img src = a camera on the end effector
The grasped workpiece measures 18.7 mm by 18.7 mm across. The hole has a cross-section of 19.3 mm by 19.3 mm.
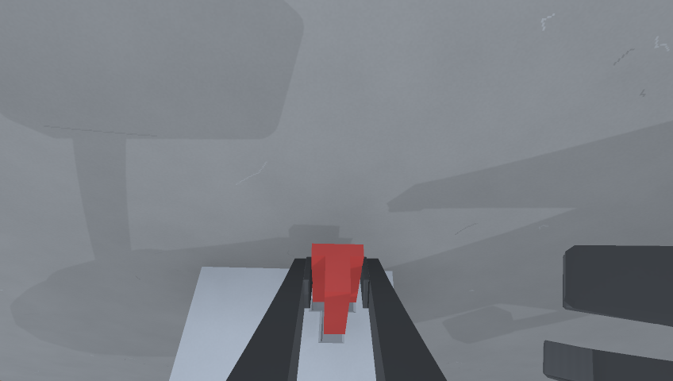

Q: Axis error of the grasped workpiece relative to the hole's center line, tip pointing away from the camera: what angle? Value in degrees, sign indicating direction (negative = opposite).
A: -1
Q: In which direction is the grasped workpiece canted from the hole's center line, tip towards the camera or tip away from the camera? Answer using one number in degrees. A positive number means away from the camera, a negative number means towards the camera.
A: -1
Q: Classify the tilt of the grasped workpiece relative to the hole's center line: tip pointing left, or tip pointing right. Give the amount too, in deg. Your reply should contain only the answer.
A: 2° left
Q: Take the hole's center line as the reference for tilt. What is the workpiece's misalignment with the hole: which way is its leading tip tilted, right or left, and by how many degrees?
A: Left, 2 degrees
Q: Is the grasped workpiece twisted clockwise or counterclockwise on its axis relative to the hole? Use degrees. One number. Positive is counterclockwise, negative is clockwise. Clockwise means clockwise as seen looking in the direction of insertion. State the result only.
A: 2
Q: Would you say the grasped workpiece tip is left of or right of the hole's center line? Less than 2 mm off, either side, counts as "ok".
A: ok
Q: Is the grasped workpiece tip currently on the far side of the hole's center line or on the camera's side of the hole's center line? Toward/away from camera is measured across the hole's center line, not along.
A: camera's side
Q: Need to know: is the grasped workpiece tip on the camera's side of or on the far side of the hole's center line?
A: camera's side
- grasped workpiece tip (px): (334,311)
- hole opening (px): (332,318)
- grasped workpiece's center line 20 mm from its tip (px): (336,290)
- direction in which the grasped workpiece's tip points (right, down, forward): [-0.04, 0.66, 0.75]
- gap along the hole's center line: 11 mm
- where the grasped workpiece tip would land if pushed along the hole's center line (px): (334,321)
